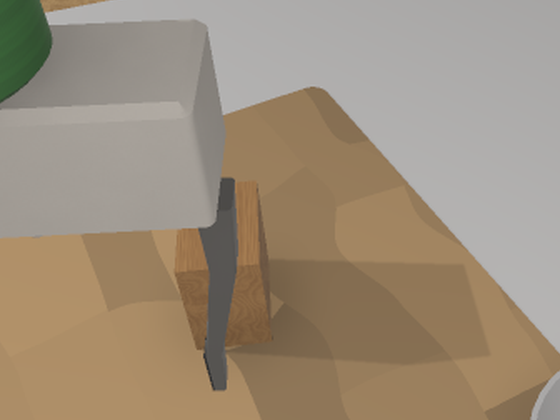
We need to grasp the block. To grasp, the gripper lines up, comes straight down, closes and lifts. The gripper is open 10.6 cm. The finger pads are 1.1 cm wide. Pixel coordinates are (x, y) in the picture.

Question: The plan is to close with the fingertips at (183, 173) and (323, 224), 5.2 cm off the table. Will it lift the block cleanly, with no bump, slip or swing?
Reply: No
